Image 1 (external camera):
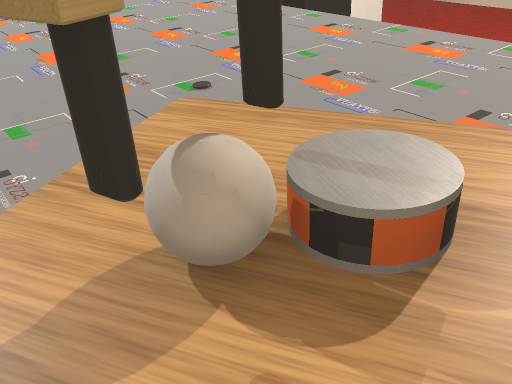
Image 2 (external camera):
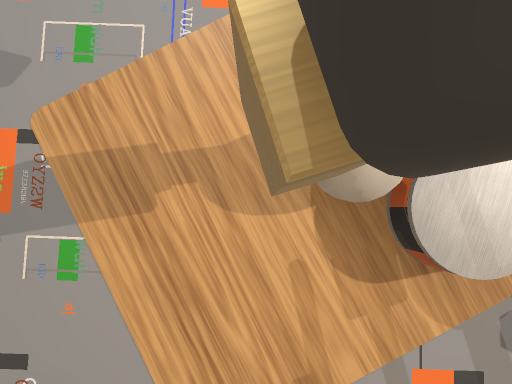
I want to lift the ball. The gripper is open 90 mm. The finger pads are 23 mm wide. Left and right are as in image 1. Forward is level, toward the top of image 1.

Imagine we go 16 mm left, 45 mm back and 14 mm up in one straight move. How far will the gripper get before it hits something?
All the way
